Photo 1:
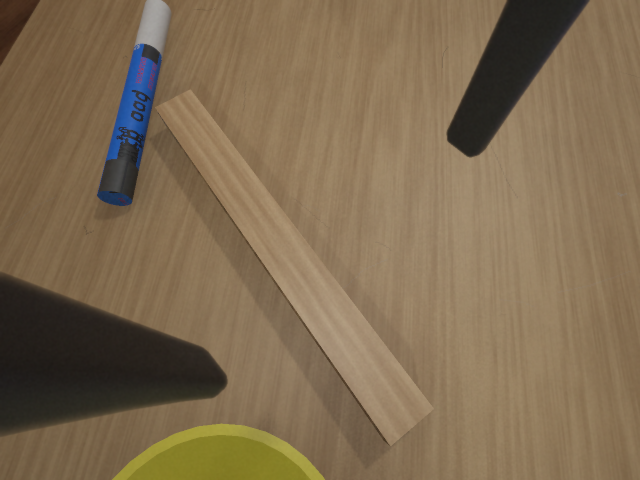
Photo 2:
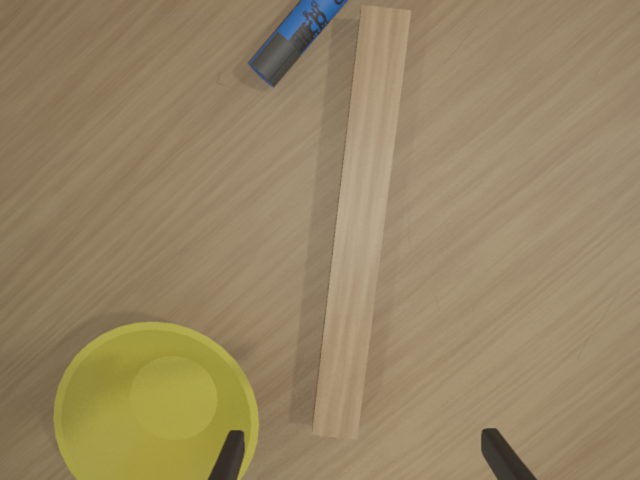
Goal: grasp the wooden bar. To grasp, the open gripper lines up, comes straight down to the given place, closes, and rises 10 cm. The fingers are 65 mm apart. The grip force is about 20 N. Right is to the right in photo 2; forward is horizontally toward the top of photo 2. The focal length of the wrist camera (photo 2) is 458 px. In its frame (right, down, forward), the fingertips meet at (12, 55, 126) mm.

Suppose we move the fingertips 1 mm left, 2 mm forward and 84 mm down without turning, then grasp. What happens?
The fingers miss it, and close on air.

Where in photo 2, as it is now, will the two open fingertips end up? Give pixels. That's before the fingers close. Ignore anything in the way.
(274, 340) and (416, 338)

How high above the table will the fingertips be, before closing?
22 mm
